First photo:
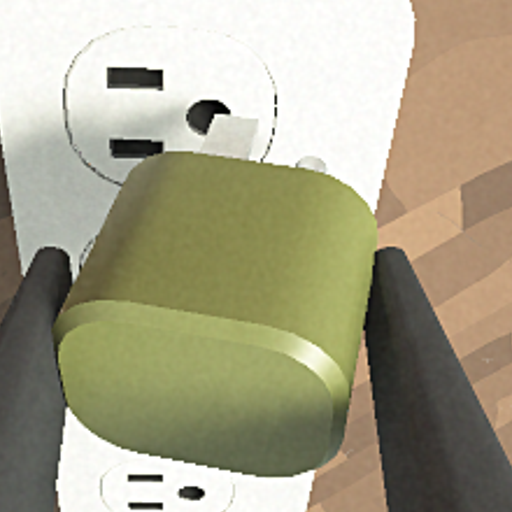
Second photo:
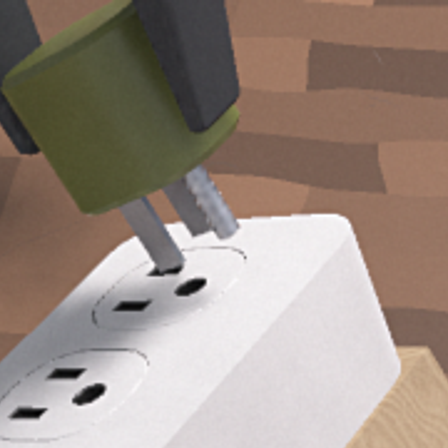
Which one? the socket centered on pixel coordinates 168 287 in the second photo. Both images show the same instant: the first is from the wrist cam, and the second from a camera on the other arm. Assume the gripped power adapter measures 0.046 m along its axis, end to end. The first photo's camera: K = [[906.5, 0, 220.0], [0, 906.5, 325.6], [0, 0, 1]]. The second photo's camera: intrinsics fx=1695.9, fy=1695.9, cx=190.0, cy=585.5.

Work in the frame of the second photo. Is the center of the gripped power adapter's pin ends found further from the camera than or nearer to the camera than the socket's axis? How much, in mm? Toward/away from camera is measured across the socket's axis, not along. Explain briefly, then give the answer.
The second photo: tip at (208, 243), socket at (168, 287)
The first photo: tip at (271, 161), socket at (170, 116)
Let g be the gap along the axis, d the offset away from the second photo's camera, and s the offset to the right in the second photo
s ≈ 10.7 mm
In the second photo it looks 4.5 mm out along the axis: 0.91 g + 0.4 d - 0.01 s = 4.5
In the first photo it looks 5.2 mm out along the axis: 0.58 g - 0.56 d - 0.6 s = 5.2
Solving: g = 9.7 mm, d = -10.7 mm
Answer: 10.7 mm nearer
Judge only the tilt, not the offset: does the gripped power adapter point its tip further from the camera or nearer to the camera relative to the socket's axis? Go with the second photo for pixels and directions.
nearer
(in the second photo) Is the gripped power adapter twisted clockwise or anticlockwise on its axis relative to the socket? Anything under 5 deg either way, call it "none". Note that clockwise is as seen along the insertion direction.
none
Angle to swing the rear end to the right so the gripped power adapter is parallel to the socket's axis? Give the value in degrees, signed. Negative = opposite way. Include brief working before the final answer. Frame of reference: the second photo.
Tip at (208, 243)
30 mm back along its center line: (123, 106)
If it were straight, that would be at (149, 99)
The difference has a component of 26.1 px to the left
At about 5.5 px/mm, that's 26.1 / 5.5 = 4.7 mm
Its rear end leans asin(4.7 / 30) = 9° that way, so its tip points to the right
Answer: 9
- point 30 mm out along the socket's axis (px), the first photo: (161, 254)
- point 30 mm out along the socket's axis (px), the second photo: (109, 153)
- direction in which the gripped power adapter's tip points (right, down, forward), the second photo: [0.53, 0.76, 0.38]
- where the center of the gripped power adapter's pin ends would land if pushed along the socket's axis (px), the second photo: (226, 286)
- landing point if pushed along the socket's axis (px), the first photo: (269, 121)
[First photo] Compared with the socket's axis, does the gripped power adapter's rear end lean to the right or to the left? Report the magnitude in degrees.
13 deg left
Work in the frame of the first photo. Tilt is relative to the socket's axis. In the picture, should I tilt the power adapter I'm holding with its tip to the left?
Yes
